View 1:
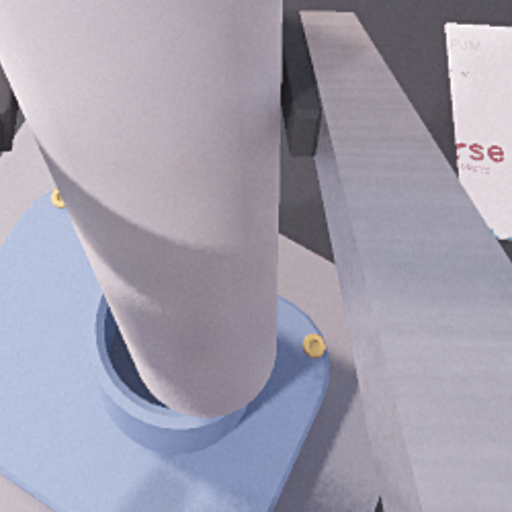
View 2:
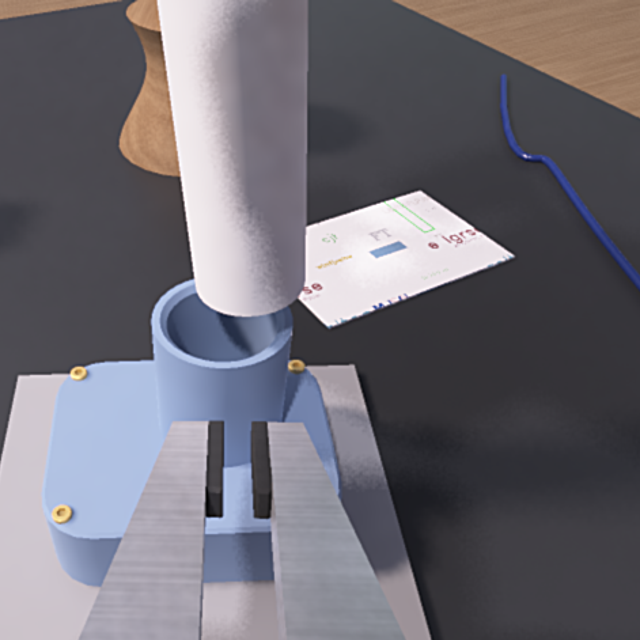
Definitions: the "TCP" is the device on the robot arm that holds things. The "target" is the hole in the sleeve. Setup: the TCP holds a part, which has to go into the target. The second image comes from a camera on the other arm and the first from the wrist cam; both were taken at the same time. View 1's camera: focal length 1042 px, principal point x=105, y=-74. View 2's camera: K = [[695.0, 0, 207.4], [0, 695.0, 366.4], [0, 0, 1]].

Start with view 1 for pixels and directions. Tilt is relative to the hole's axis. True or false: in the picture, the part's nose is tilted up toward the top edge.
False
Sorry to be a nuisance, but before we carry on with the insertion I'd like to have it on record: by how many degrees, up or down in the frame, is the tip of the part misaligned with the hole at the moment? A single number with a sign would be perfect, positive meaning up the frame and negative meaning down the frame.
-2°
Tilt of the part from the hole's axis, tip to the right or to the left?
right
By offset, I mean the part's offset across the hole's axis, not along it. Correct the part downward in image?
No
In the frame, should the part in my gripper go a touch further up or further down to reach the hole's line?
up
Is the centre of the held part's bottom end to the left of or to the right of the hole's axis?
right
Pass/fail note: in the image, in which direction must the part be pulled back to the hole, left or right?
Left
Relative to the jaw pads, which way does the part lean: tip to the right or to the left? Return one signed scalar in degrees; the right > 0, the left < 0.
7
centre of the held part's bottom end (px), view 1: x=203, y=339
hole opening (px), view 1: x=176, y=328
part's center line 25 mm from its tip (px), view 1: x=194, y=291
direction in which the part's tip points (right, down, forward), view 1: [0.13, 0.58, 0.81]
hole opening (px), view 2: x=222, y=318
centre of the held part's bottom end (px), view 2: x=250, y=280
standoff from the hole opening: 11.3 mm
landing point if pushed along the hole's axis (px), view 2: x=247, y=322
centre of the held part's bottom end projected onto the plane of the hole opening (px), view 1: x=201, y=354
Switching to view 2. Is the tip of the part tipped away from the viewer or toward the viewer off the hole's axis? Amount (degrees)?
1° away
